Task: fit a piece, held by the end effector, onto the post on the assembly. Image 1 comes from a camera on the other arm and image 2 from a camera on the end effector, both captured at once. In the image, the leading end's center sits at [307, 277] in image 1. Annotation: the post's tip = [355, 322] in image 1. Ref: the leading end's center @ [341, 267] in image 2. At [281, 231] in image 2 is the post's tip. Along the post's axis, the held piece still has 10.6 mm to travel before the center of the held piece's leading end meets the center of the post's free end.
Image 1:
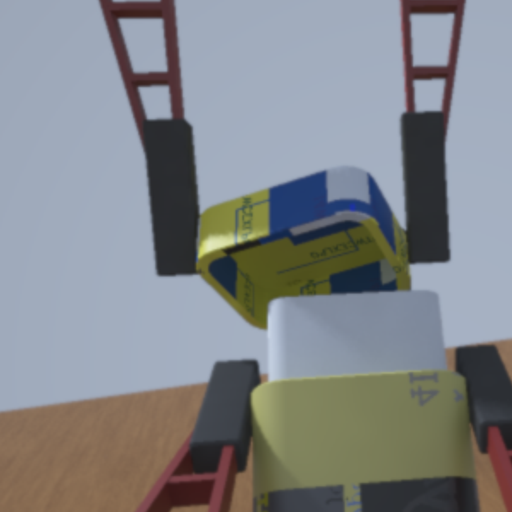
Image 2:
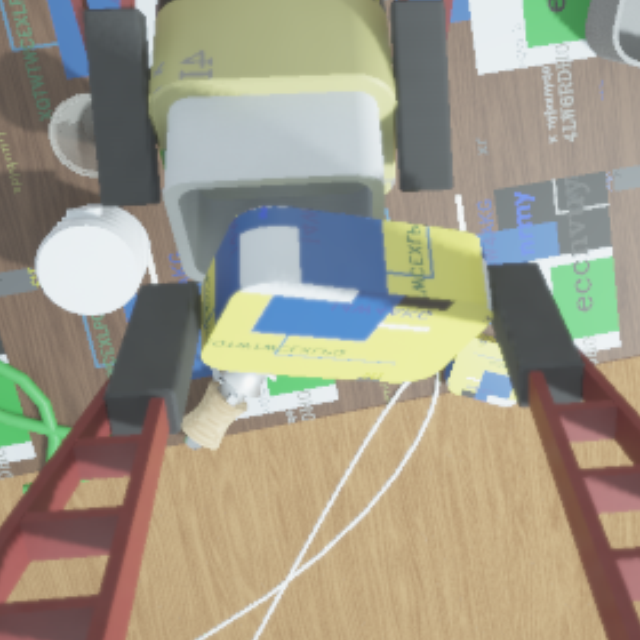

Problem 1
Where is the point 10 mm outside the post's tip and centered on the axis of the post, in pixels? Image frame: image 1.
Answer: [353, 283]

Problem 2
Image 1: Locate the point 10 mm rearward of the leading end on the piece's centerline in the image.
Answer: [306, 243]

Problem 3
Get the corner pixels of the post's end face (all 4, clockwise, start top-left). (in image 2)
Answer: [159, 183], [385, 172], [385, 272], [187, 284]

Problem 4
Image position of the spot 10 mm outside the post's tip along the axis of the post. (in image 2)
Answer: [282, 278]

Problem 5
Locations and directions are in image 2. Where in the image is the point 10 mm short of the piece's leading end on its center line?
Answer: [345, 321]

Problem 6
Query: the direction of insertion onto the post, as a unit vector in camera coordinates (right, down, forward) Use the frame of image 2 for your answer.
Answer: [-0.11, -0.83, 0.55]

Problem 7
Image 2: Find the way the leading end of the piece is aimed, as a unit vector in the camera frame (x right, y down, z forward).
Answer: [-0.10, -0.90, 0.43]

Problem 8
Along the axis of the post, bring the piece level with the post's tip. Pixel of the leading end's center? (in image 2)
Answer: [338, 218]

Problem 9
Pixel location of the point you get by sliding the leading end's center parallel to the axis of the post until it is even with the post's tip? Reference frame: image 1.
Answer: [309, 319]

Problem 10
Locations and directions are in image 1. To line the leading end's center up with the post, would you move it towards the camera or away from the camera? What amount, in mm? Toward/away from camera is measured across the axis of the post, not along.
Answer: Away, 2.4 mm

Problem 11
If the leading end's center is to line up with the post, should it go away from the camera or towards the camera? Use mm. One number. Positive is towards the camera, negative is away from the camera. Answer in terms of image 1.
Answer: -2.4

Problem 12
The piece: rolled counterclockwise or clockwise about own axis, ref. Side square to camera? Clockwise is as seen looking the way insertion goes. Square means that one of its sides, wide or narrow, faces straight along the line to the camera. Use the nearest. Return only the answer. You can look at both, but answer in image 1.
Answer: Clockwise

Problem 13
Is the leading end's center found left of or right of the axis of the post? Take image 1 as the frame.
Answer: Left

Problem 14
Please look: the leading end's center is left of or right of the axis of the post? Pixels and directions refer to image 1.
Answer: Left

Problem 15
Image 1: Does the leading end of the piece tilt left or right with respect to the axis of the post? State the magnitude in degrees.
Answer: Left, 0.2°

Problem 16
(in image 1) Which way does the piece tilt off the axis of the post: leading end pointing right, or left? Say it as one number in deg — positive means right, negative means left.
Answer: -0.2

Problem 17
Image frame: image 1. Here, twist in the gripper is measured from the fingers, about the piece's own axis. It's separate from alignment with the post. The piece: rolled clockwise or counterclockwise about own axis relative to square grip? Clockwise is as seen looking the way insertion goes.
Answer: Clockwise

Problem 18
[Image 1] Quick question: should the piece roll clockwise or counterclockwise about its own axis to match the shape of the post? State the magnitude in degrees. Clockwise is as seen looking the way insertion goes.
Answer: Counterclockwise, 20.7°

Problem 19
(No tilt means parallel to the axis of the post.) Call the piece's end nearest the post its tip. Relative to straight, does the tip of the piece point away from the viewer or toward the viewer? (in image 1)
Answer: toward

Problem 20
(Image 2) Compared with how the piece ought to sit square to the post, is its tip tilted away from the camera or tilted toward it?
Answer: Toward it
